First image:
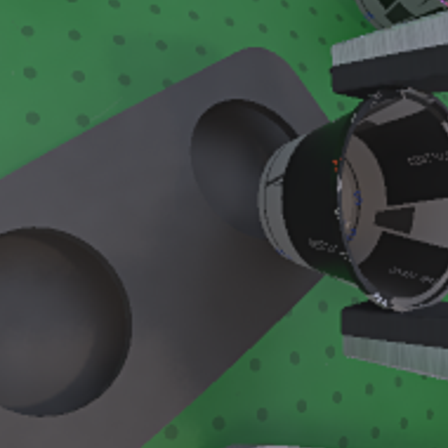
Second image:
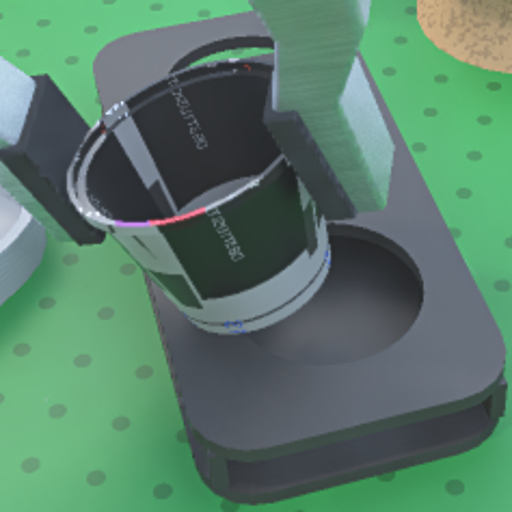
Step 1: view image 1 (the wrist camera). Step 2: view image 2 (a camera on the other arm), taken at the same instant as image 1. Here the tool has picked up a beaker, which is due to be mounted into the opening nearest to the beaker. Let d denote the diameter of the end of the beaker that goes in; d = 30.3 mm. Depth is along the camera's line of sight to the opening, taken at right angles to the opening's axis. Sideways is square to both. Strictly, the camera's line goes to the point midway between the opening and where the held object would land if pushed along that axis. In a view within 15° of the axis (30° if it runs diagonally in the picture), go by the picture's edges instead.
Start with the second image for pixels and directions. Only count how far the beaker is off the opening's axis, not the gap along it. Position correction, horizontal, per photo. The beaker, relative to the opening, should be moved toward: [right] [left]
Right
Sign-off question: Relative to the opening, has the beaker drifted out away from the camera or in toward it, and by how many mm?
In toward the camera, 2.7 mm
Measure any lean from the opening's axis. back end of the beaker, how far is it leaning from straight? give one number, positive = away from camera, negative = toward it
+5°
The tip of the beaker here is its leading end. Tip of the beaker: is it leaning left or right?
Right.
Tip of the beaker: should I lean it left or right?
Left.
